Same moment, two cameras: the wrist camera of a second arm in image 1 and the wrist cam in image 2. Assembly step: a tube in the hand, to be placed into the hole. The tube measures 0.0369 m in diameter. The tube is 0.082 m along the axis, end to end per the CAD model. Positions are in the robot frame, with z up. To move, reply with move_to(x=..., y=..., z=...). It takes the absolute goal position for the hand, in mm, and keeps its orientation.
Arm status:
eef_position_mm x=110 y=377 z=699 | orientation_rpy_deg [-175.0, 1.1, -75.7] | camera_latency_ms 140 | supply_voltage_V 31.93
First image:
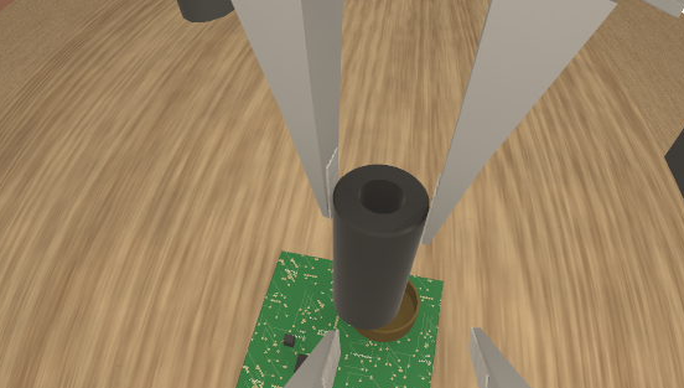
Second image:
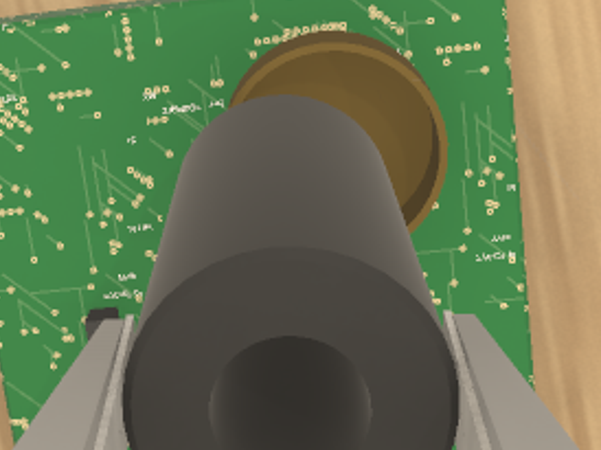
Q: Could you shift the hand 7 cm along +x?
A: move_to(x=180, y=377, z=699)
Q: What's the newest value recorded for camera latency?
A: 140 ms
